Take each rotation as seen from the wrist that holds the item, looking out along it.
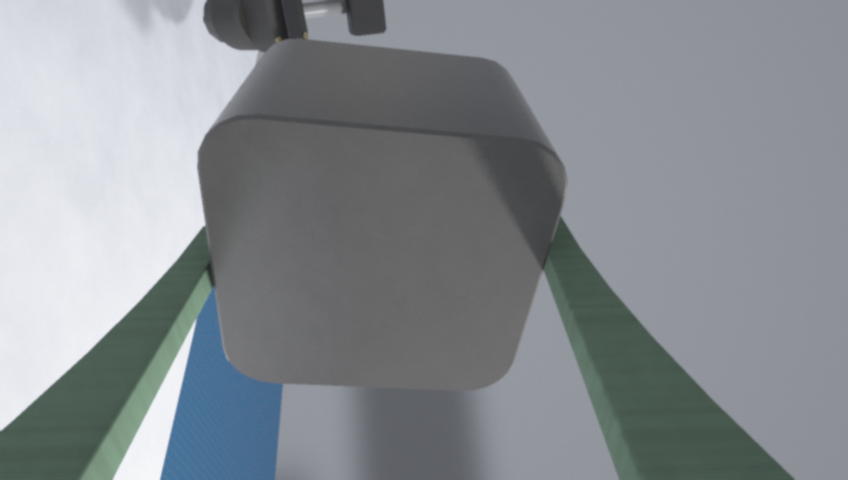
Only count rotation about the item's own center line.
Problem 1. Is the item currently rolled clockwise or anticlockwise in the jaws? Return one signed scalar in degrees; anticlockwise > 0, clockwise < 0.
-8
